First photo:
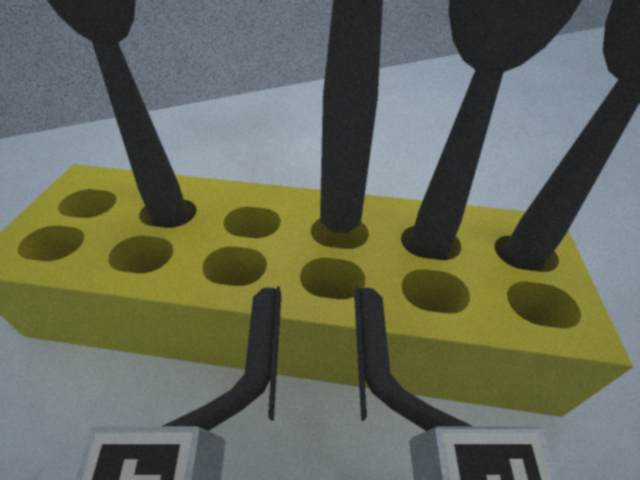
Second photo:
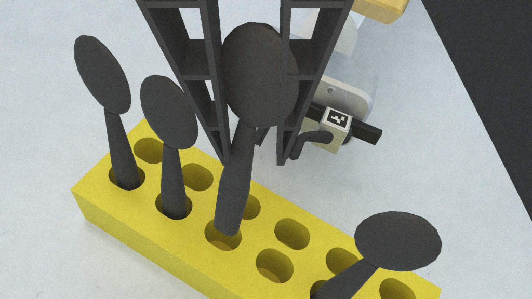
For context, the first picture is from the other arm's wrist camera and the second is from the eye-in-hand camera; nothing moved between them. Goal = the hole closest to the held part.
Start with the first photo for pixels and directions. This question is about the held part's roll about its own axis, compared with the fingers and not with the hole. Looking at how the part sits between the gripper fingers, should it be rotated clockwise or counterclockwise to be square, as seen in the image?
Counterclockwise

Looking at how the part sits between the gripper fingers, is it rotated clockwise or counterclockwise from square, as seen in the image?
Clockwise

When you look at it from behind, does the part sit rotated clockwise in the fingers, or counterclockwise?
clockwise

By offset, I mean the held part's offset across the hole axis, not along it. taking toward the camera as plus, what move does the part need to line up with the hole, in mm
-1.9 mm

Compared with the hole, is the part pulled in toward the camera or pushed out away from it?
Pulled in

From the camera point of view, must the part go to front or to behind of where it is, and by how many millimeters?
To behind, 1.9 mm
